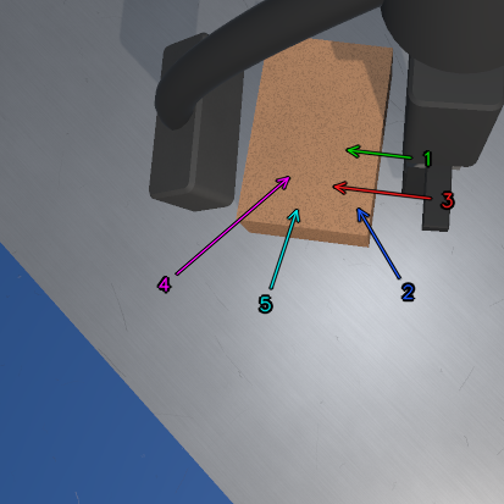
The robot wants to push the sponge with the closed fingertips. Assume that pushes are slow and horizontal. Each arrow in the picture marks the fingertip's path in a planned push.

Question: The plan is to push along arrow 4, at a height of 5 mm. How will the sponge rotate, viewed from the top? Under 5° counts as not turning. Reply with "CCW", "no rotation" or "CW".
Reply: CCW
